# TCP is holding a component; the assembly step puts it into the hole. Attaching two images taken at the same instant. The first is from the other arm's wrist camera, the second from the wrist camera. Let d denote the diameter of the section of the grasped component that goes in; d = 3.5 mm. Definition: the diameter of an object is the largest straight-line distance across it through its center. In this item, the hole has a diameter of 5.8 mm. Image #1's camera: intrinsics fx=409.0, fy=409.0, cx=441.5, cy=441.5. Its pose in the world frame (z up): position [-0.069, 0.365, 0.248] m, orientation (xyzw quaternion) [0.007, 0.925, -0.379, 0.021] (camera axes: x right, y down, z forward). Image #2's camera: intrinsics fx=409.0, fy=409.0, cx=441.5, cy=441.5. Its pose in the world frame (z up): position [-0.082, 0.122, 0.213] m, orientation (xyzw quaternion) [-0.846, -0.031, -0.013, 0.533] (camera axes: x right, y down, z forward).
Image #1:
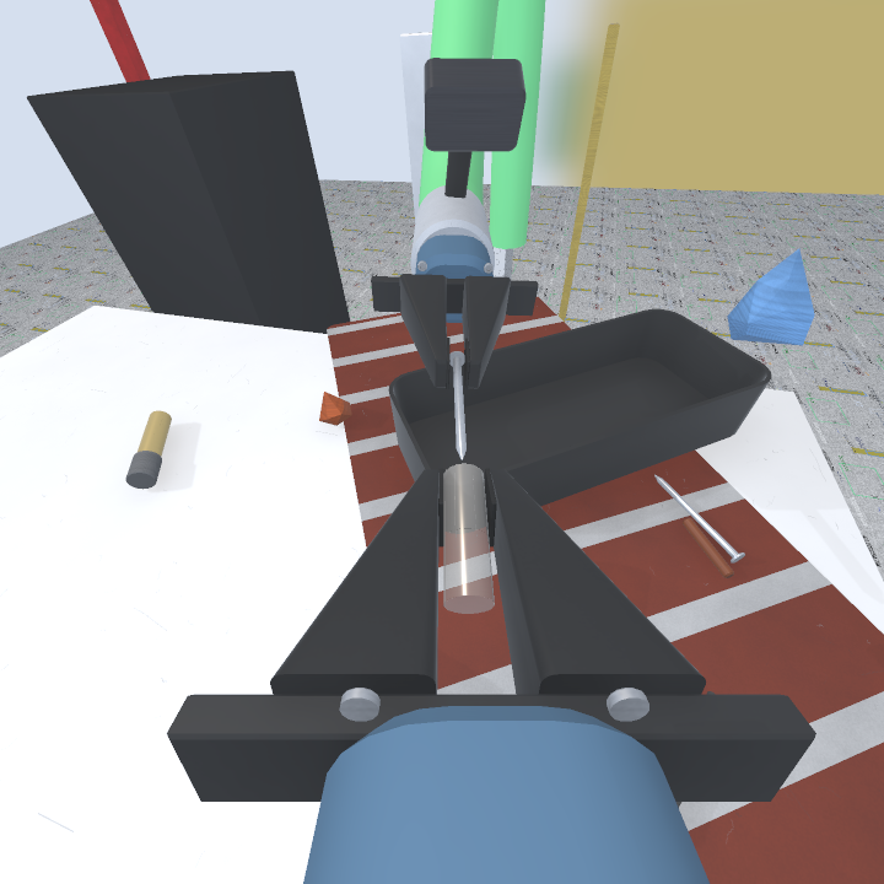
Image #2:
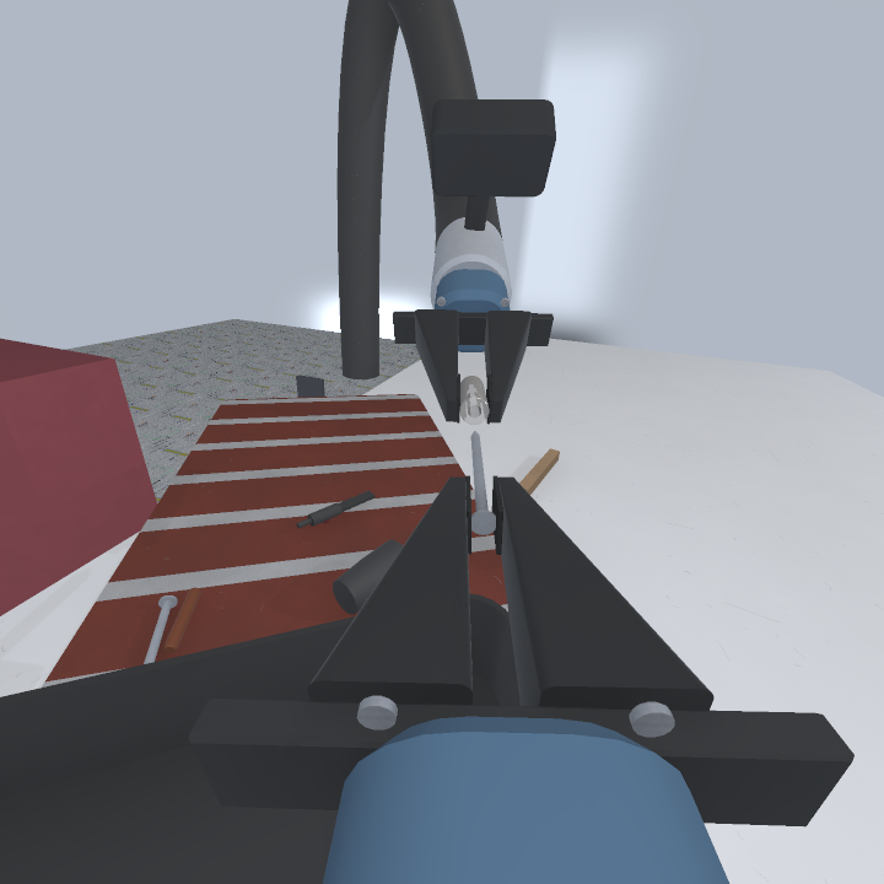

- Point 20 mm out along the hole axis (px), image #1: [461, 428]
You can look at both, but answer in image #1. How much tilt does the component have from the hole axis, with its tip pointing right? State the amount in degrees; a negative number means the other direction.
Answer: 0.4
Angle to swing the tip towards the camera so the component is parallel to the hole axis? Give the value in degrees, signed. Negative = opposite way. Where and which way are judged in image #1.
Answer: -3.8
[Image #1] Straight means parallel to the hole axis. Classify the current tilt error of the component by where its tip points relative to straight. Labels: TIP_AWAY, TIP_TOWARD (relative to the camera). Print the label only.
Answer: TIP_TOWARD
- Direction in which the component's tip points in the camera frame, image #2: [0.03, -0.44, 0.90]
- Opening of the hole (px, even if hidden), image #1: [463, 475]
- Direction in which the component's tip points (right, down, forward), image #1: [0.00, 0.70, -0.71]
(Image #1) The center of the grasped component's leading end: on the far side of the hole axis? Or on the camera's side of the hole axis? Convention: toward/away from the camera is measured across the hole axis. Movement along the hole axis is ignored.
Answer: Far side
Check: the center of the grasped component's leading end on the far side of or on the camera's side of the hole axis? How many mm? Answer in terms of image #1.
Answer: 5.1 mm to the far side
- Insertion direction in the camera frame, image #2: [0.04, -0.38, 0.92]
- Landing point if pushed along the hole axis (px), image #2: [473, 422]
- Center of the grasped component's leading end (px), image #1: [462, 459]
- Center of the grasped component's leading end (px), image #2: [474, 431]
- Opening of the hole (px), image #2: [474, 411]
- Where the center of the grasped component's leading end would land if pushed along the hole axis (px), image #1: [463, 485]
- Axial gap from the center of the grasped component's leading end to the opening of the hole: 10.3 mm
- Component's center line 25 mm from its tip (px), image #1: [459, 410]
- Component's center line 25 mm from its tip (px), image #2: [477, 461]
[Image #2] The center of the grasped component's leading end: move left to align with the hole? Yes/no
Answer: No
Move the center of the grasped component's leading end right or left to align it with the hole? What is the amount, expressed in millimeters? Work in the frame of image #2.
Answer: 0.9 mm right
